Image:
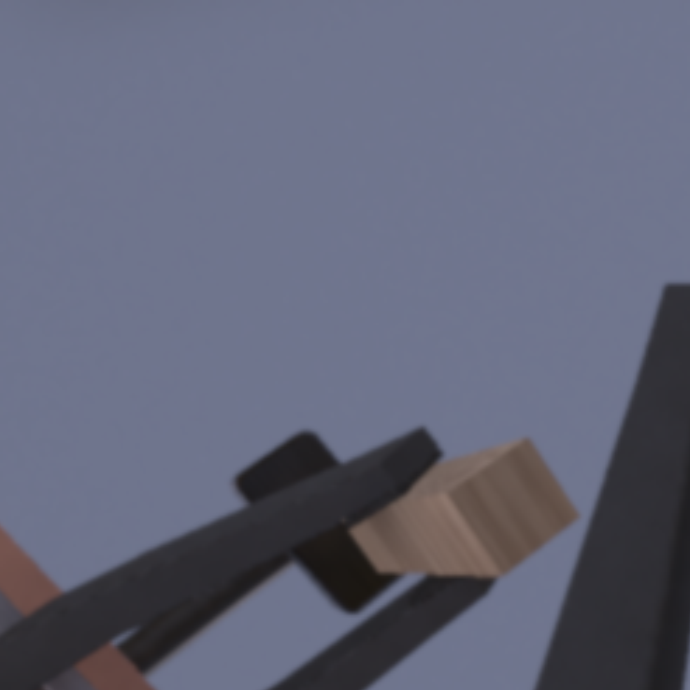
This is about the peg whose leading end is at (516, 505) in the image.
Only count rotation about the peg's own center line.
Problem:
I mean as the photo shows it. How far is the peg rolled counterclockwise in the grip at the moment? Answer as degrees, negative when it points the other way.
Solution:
-4
